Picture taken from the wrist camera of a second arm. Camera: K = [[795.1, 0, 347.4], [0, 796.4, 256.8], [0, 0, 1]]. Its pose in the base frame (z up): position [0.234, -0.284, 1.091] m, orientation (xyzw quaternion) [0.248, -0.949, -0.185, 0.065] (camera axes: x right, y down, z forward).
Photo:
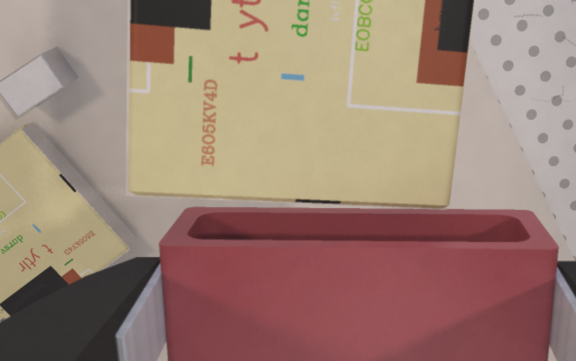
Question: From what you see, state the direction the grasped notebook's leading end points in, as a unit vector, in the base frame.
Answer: [-0.41, 0.90, 0.12]

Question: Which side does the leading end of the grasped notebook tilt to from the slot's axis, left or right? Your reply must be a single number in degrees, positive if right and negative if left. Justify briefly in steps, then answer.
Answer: Leading end at (290, 196)
30 mm back along its center line: (299, 65)
If it were straight, that would be at (288, 65)
The difference has a component of 11.0 px right
At about 4.48 px/mm, that's 11.0 / 4.48 = 2.5 mm
Its tail end leans asin(2.5 / 30) = 5° that way, so its leading end points left
So: -5

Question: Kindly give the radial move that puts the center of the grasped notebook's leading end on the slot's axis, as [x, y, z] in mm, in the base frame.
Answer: [-13.9, -7.8, -0.6]

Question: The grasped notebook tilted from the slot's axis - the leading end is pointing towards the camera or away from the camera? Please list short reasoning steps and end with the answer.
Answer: If it were straight, the grasped notebook would be seen about 75° from end-on
It's seen about 78° from end-on
Its tail end leans 78 - 75 = 3° away from the camera, so its leading end points towards the camera
So: towards

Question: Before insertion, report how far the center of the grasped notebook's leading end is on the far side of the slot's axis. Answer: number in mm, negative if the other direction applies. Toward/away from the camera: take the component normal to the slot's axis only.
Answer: -0.6

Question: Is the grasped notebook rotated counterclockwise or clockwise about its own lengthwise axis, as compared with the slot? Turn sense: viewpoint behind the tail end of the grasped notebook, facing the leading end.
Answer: counterclockwise

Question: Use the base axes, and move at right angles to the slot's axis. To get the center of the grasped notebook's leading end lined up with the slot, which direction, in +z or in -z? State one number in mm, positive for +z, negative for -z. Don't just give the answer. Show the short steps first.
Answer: Move right ≈ 15.9 mm, along [-0.87, -0.49, 0.00]
Move away from the camera ≈ 0.6 mm, along [-0.03, 0.05, -1.00]
z: 15.9 × 0.0 + 0.6 × -1.0 = -0.6 mm
So: -0.6

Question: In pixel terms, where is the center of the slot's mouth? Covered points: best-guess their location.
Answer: (358, 226)

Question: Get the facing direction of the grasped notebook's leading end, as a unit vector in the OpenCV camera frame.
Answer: [-0.09, 0.96, 0.27]

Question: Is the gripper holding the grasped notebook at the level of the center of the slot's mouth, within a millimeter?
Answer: no

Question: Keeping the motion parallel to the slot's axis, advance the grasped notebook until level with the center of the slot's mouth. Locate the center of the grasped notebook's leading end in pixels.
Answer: (291, 227)

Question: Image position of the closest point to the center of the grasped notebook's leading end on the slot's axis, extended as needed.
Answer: (358, 195)
